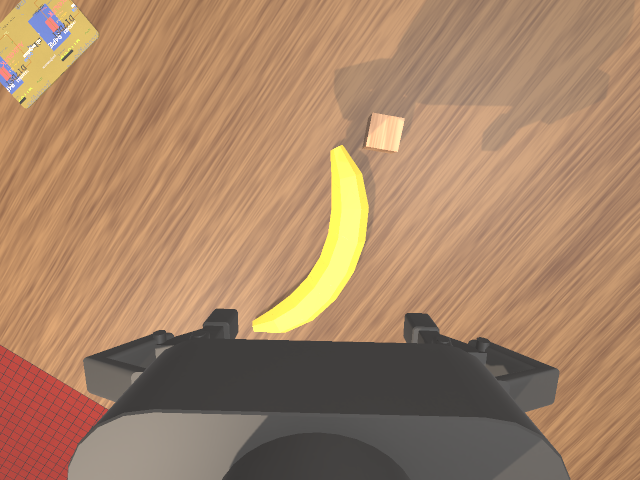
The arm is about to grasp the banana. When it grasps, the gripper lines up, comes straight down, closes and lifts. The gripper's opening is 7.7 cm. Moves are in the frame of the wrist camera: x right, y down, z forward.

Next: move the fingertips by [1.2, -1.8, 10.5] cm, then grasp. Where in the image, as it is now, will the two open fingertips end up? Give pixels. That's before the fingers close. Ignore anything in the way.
[286, 265] and [384, 267]

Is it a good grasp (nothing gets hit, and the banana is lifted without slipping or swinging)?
No.

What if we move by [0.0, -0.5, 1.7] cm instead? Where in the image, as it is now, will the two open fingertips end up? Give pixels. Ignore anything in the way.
[246, 304] and [395, 307]

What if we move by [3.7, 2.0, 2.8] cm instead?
[317, 345] and [457, 348]

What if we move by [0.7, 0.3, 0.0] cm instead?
[252, 327] and [417, 331]

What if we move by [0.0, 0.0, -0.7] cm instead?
[234, 325] and [407, 329]

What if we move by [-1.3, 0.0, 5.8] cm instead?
[240, 299] and [360, 301]

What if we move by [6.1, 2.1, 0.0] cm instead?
[369, 365] and [535, 369]

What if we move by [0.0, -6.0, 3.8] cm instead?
[254, 201] and [387, 204]

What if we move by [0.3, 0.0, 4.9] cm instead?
[263, 301] and [388, 304]
